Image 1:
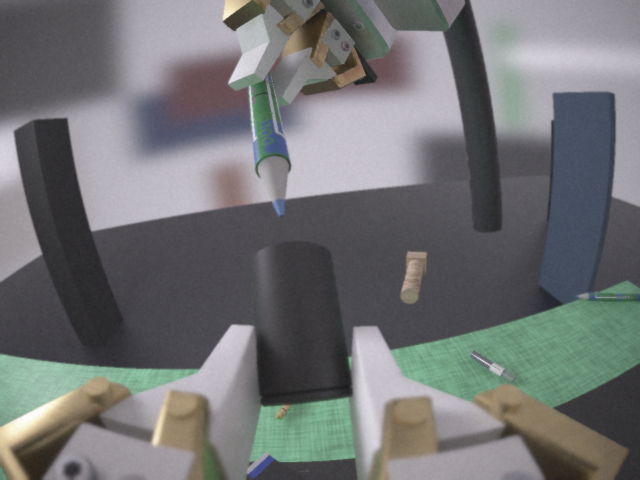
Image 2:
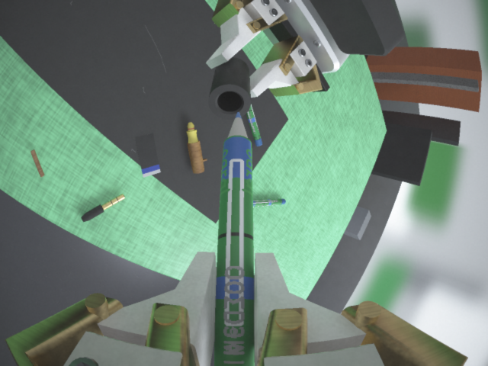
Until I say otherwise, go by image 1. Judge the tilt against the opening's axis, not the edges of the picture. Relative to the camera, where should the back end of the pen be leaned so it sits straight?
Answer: Toward the camera

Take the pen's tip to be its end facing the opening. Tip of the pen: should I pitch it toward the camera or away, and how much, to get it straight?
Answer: Away, 3.9°

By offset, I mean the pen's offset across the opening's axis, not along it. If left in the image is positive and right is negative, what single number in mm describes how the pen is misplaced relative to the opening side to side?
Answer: +1.5 mm

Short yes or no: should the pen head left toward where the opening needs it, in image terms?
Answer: No

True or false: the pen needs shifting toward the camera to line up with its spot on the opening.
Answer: False

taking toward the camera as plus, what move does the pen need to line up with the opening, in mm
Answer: -4.5 mm

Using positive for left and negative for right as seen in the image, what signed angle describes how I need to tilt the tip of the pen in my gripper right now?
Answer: 4.3°
